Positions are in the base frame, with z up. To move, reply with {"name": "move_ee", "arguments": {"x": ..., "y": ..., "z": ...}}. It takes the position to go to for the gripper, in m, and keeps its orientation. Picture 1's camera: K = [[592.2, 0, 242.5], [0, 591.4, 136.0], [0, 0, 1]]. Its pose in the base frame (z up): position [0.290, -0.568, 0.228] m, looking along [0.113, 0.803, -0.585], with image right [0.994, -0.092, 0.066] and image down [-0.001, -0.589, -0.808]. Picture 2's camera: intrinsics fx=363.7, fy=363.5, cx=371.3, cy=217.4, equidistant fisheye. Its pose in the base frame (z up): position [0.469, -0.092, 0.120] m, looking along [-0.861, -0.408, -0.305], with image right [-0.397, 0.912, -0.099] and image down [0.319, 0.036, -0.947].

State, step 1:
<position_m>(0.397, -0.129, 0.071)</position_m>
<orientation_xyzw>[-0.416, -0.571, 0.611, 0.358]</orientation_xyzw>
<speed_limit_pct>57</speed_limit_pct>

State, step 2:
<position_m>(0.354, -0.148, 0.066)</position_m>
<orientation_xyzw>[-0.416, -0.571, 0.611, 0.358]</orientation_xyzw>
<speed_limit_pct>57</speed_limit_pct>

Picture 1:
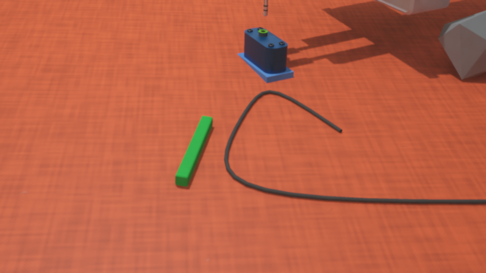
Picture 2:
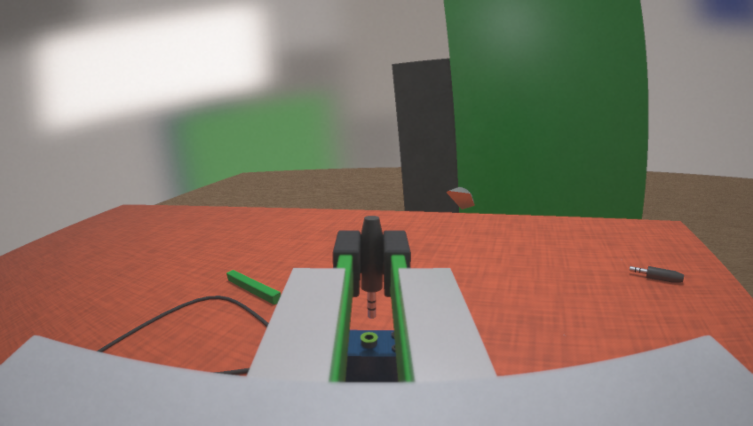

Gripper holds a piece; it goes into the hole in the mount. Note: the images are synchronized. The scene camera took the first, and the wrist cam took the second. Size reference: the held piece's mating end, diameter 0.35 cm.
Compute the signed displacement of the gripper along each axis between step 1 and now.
(-0.043, -0.019, -0.005)

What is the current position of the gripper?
(0.354, -0.148, 0.066)
